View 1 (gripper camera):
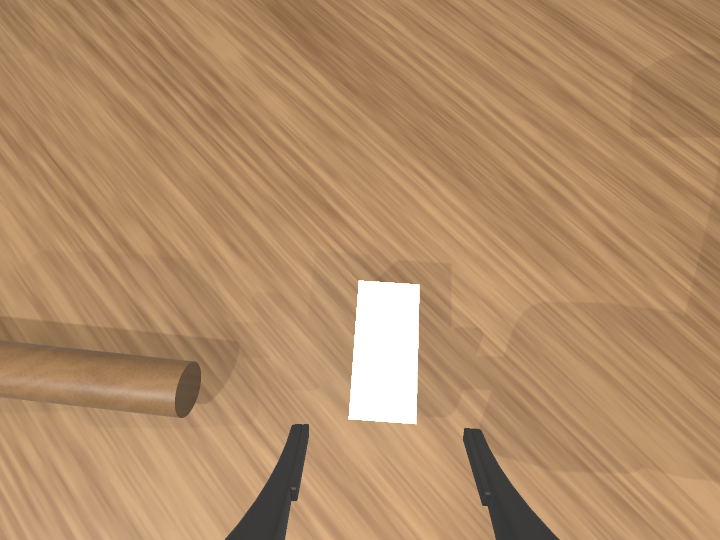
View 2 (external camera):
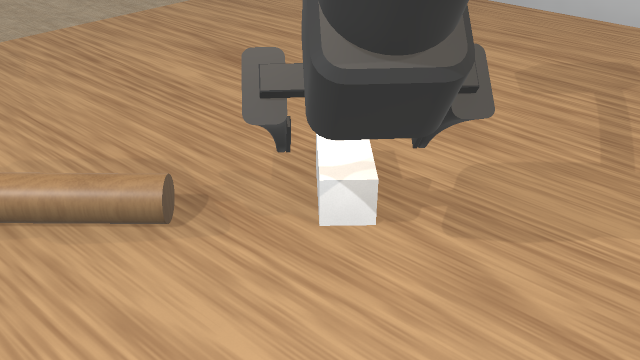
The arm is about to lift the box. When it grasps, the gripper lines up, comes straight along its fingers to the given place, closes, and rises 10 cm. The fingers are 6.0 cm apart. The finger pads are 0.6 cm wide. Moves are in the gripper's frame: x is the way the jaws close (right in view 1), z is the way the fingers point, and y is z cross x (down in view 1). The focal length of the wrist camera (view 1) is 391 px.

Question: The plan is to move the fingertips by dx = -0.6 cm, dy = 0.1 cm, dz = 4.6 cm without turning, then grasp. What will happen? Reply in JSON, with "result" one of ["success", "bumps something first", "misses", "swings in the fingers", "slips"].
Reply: {"result": "success"}

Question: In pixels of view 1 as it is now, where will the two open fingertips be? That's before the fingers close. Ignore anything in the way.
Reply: (310, 362) and (430, 365)

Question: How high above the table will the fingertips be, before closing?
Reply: 1.3 cm
